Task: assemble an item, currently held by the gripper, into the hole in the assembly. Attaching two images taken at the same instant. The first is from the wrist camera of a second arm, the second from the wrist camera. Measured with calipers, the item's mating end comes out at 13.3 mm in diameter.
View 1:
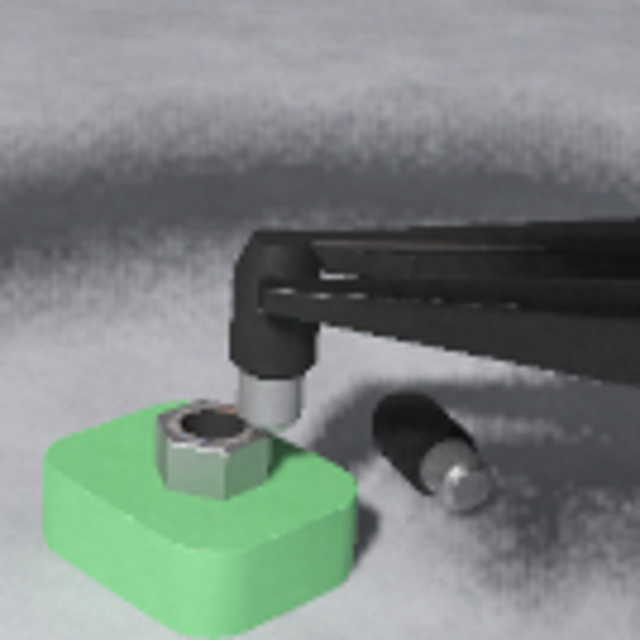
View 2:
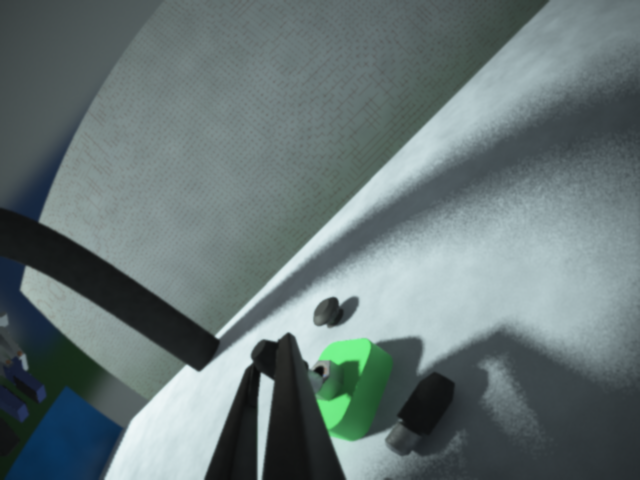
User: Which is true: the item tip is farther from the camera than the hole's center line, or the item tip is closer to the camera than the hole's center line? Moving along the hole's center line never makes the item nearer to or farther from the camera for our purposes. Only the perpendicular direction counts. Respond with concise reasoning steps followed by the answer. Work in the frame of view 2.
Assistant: View 2: tip at (316, 387), hole at (316, 375)
View 1: tip at (268, 422), hole at (212, 424)
Let g be the gap along the axis, d the offset away from view 2's camera, and s the offset downward in view 2
s ≈ 5.8 mm
In view 2 it looks -3.7 mm out along the axis: 0.87 g + 0.5 d - 0.01 s = -3.7
In view 1 it looks 11.3 mm across the axis (right is positive): -0.87 d + 0.48 s = 11.3
Solving: g = 1.4 mm, d = -9.8 mm
So: Closer

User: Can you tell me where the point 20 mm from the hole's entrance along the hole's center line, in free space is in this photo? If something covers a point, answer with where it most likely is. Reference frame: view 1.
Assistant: (217, 334)

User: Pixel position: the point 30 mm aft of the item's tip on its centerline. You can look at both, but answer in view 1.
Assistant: (277, 282)

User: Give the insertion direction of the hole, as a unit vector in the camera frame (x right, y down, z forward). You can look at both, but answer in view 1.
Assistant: [-0.08, 0.94, 0.32]

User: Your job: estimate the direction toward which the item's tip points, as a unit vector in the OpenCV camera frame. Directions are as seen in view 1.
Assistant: [-0.08, 0.95, 0.29]

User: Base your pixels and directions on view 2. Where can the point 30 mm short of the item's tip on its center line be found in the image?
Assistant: (272, 359)

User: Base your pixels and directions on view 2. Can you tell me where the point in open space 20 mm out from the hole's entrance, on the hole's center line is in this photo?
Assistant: (288, 358)

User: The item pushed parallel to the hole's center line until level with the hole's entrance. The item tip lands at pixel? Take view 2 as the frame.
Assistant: (318, 389)

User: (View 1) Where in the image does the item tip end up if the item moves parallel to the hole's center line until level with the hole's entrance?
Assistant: (268, 428)

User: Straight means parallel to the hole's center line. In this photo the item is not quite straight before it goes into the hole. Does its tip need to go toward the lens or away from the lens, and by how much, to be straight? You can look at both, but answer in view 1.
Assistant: Away from the lens, 2°

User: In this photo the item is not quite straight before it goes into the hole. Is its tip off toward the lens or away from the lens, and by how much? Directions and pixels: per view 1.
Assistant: Toward the lens, 2°
